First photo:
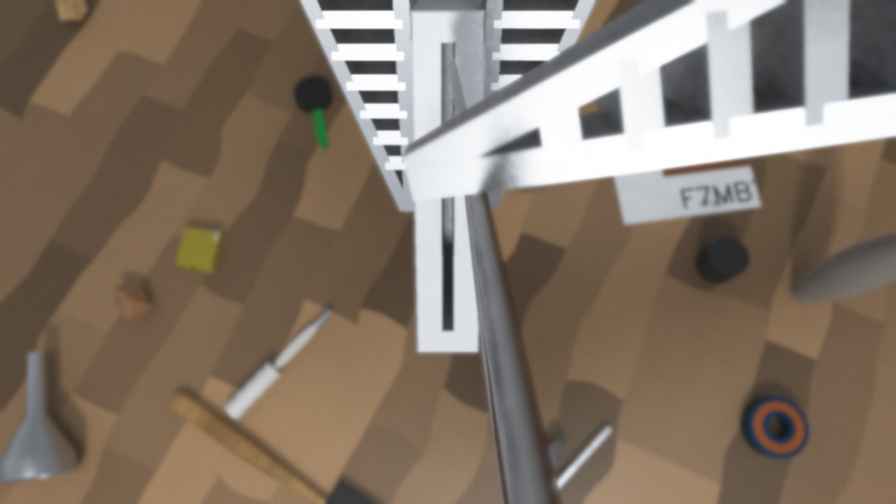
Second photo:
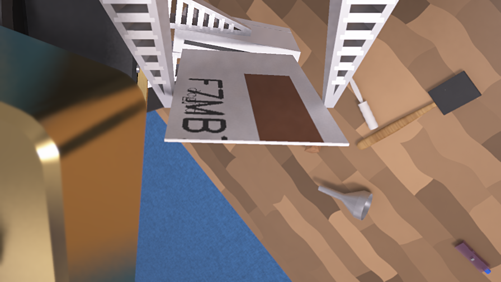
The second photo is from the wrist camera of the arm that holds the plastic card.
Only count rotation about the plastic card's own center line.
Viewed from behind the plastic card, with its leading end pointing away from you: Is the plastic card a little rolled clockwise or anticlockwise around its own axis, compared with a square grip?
clockwise
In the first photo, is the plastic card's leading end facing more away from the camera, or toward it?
away
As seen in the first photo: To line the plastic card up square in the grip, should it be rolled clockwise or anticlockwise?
anticlockwise
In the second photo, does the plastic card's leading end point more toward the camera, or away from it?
away
